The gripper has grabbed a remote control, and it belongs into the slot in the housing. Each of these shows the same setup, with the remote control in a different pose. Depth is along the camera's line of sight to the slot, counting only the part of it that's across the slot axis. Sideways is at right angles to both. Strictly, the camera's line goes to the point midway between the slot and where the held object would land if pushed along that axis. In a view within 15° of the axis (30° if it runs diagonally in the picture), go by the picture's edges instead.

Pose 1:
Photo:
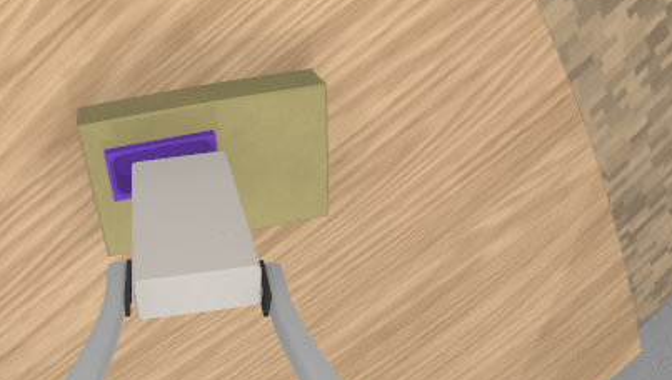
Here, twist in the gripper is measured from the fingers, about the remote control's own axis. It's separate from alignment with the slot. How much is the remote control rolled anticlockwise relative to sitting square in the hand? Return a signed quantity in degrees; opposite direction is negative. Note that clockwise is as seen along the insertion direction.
8
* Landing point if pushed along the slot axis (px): (178, 167)

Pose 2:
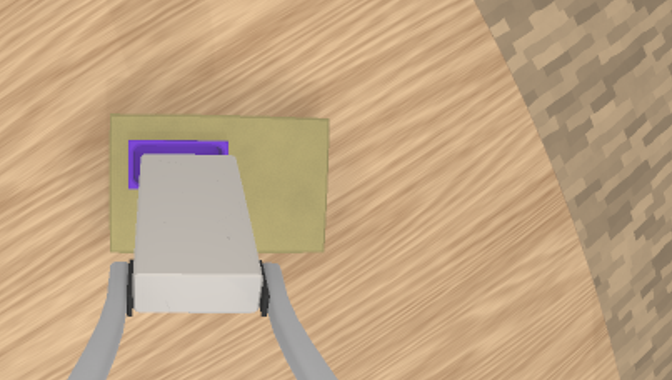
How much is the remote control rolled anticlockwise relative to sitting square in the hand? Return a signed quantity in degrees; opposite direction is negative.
0
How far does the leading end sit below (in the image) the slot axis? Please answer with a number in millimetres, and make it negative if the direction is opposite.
0
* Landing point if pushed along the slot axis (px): (183, 165)

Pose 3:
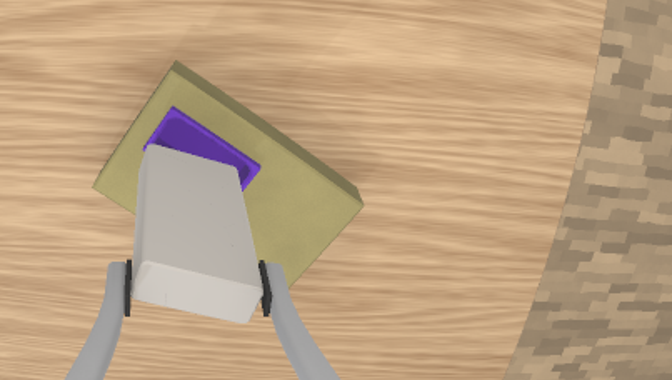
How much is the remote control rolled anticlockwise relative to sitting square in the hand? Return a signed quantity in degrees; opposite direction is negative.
-16
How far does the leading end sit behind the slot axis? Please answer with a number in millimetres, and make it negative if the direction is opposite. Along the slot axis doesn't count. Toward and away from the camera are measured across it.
1
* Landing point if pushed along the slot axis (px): (190, 160)

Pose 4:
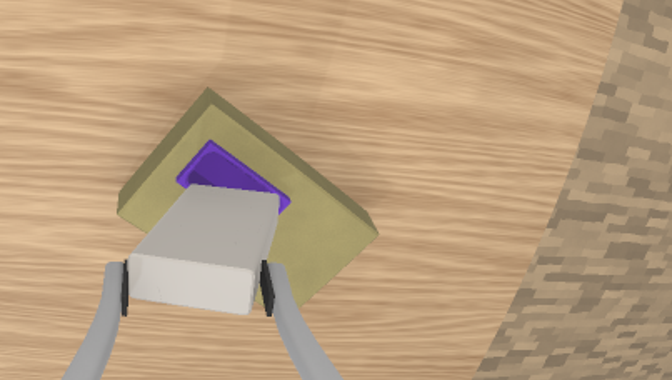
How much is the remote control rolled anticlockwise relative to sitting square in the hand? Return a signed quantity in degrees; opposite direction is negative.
-1
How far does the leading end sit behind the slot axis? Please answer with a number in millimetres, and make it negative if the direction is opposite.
1
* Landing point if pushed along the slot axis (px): (230, 196)

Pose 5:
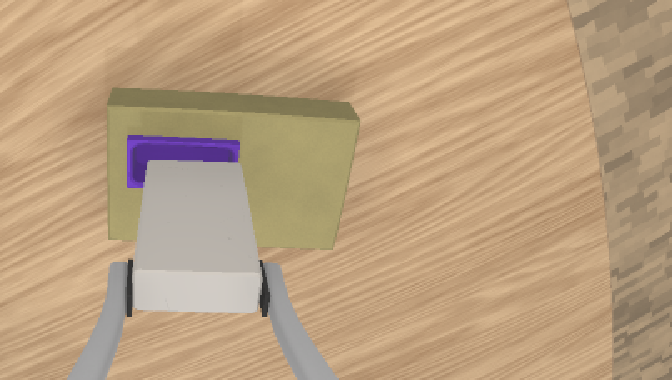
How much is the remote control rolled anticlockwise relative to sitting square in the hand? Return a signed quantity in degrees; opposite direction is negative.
0
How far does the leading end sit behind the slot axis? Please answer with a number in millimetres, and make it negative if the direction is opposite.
3
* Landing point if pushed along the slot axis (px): (193, 173)

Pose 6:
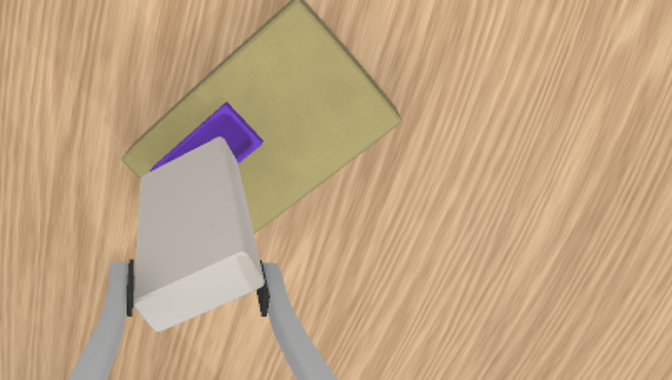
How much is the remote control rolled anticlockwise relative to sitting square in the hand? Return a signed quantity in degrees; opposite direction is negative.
31
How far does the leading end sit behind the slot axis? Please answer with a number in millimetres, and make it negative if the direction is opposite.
3
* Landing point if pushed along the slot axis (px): (194, 159)

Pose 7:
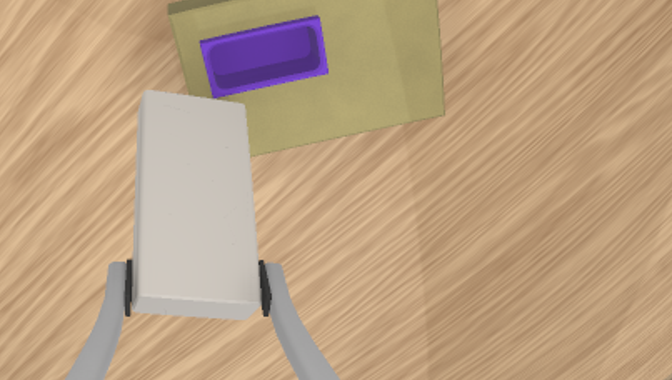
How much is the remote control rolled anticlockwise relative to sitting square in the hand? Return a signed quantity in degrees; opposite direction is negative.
-11
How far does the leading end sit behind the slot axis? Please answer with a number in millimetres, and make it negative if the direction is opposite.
9
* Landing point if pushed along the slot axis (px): (190, 101)

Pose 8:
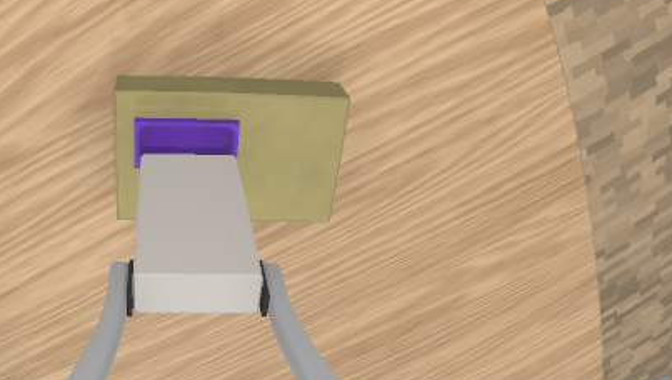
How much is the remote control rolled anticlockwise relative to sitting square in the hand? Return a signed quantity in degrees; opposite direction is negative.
0
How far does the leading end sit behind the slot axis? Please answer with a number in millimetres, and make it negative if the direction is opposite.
0
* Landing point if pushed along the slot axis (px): (186, 146)
